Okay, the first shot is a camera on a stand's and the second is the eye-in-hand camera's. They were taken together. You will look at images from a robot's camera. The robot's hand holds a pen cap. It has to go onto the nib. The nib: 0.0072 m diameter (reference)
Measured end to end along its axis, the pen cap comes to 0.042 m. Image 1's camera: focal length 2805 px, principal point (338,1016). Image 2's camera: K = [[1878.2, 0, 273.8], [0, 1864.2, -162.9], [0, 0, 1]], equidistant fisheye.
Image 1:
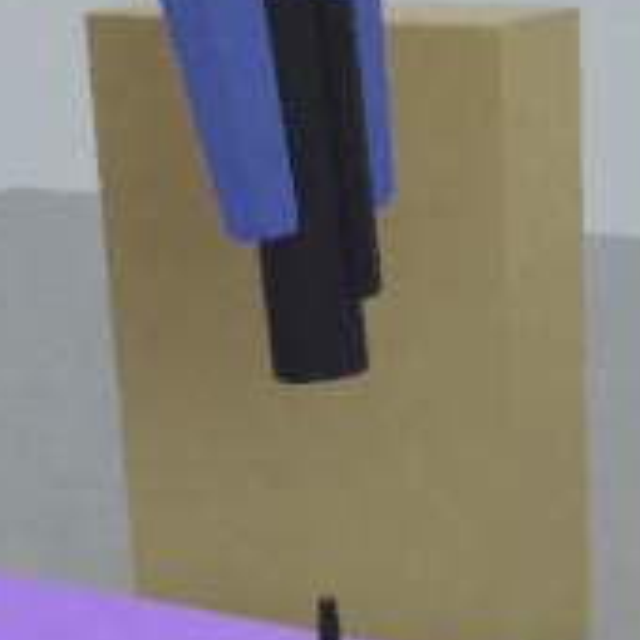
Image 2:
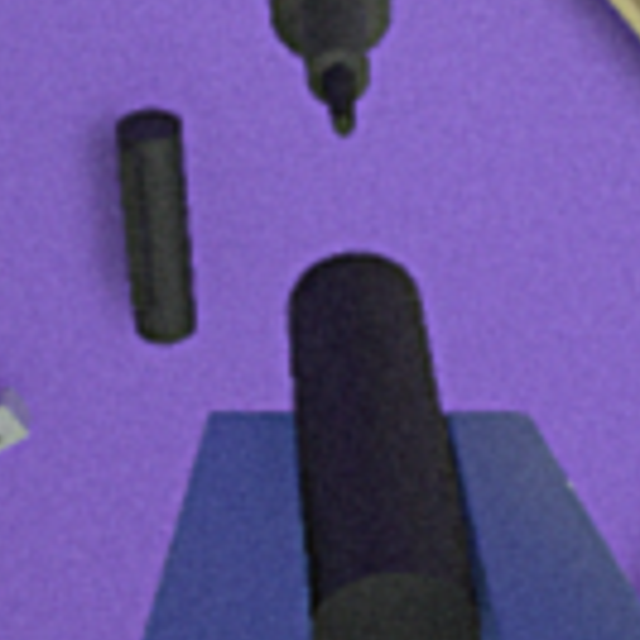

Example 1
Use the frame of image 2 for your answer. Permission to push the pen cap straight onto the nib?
No. Swing the pen cap's tail end 4.0° away from the camera, pivoting on its leading end. Shift the pen cap 0.7 mm right and 1.5 mm toward the camera. Then guide it straight on.
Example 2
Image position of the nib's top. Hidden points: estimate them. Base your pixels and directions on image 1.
(326,598)
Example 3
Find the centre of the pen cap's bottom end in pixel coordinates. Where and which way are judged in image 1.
(321,373)
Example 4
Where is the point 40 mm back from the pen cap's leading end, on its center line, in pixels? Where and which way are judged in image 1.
(281,9)
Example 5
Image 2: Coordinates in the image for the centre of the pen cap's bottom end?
(354,306)
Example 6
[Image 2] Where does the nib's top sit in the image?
(343,127)
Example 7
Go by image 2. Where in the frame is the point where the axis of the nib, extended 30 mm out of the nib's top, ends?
(362,309)
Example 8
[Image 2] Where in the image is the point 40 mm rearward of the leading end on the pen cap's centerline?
(391,620)
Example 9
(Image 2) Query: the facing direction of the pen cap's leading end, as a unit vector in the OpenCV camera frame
[-0.02, -0.29, 0.96]
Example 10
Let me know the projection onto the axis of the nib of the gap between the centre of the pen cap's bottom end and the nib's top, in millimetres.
27.4 mm
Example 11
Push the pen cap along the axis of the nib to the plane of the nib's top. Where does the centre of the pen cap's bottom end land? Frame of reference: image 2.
(337,141)
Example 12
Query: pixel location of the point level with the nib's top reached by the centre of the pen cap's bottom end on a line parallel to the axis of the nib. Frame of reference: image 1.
(334,601)
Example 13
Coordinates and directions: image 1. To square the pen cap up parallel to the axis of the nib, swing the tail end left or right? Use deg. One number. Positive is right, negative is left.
3.1
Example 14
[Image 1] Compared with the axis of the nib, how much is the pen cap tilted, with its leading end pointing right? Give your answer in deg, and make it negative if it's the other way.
3.1
